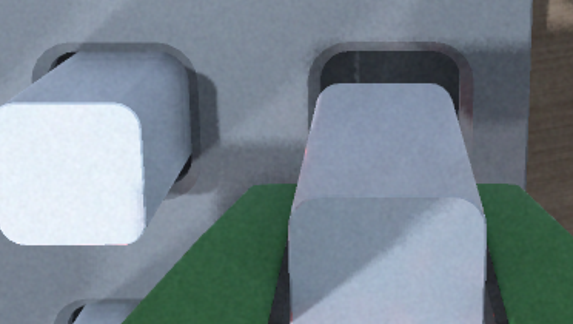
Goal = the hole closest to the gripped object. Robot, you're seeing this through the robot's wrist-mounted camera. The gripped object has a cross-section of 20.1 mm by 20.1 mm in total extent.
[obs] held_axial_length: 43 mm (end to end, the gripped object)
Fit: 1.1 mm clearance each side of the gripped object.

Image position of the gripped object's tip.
(384, 148)
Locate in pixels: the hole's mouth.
(390, 122)
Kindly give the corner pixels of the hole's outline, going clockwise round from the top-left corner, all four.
(319, 53), (462, 53), (459, 188), (321, 189)
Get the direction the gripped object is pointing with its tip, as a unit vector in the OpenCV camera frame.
[0.00, -0.21, 0.98]
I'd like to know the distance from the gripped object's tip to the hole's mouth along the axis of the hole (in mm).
9.4 mm
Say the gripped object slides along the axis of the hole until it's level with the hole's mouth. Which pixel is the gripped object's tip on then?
(384, 128)
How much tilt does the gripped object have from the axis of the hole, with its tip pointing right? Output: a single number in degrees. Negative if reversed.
0
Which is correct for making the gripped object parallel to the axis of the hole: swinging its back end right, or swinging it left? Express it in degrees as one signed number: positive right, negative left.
0
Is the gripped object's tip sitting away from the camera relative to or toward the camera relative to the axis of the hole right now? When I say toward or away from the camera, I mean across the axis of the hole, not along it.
Away
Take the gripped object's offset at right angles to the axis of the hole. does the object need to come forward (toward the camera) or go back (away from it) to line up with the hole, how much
forward, 1.0 mm
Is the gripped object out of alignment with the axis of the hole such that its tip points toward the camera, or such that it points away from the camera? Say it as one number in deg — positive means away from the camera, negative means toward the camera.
0
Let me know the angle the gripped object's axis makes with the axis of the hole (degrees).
0°
